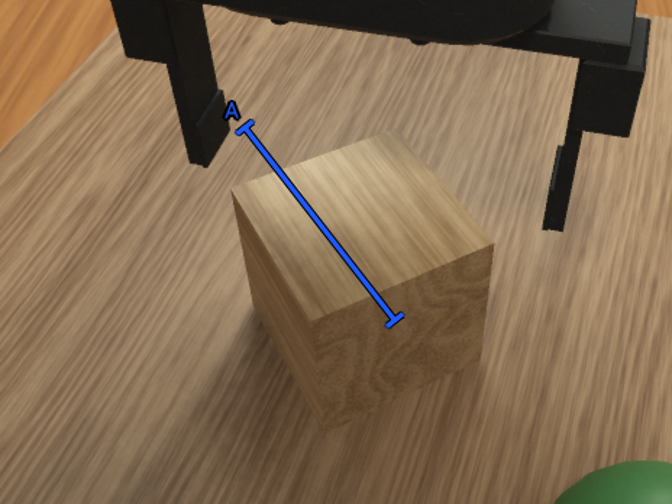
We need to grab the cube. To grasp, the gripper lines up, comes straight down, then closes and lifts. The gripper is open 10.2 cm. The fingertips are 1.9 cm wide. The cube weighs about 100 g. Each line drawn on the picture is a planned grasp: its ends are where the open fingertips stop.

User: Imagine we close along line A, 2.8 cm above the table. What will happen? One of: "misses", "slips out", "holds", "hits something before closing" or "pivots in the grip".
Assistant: hits something before closing
